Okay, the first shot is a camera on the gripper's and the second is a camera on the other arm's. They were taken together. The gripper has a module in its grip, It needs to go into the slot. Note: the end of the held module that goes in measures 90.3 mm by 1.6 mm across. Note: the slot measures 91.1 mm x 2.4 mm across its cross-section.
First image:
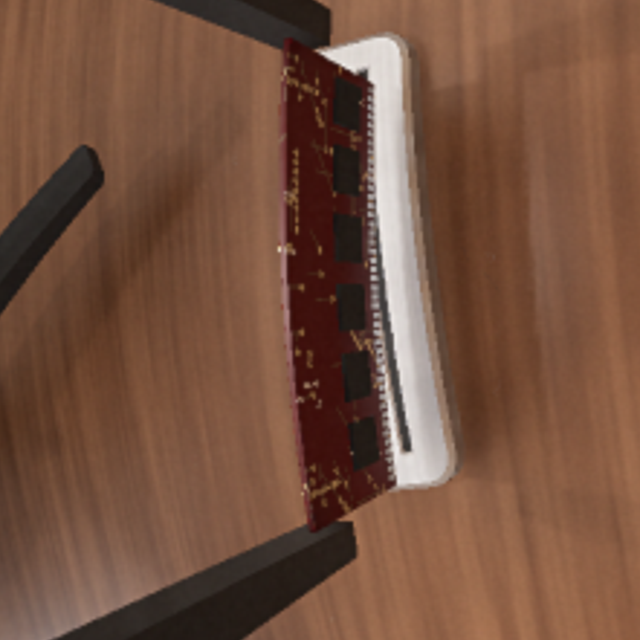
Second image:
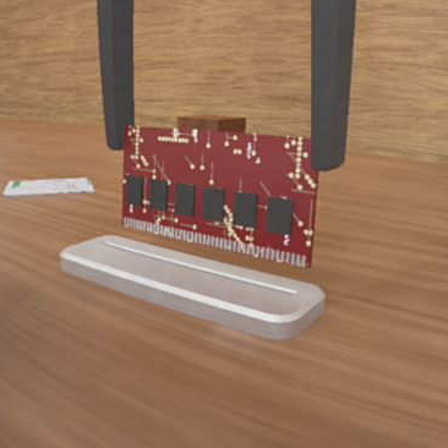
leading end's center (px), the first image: (375, 283)
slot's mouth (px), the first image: (376, 259)
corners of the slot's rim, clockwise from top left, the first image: (358, 76), (366, 74), (410, 446), (401, 447)
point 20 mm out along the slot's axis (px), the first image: (334, 260)
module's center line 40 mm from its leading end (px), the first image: (289, 283)
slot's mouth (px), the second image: (185, 265)
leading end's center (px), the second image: (203, 244)
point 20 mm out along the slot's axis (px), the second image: (185, 213)
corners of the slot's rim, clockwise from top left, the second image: (102, 243), (106, 242), (291, 290), (288, 293)
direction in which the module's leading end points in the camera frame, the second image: [-0.07, 0.98, 0.16]
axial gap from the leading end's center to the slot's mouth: 8 mm
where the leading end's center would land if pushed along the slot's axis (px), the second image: (203, 266)
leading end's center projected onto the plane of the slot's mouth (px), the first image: (391, 282)
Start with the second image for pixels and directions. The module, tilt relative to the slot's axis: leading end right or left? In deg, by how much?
left, 2 degrees
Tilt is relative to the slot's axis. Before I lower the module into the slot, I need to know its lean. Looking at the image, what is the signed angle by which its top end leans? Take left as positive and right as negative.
-2°
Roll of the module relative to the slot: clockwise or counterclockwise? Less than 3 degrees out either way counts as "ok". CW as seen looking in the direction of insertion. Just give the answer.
clockwise
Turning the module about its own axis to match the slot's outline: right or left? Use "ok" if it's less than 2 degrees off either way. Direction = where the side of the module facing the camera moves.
right
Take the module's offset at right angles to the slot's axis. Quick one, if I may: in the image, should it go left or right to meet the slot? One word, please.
left
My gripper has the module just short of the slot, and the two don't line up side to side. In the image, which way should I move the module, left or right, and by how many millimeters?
Left, 7 mm
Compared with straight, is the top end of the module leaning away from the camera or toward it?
Away
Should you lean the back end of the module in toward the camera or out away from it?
toward
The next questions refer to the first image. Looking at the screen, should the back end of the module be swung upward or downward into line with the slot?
downward
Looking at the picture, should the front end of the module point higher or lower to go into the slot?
higher
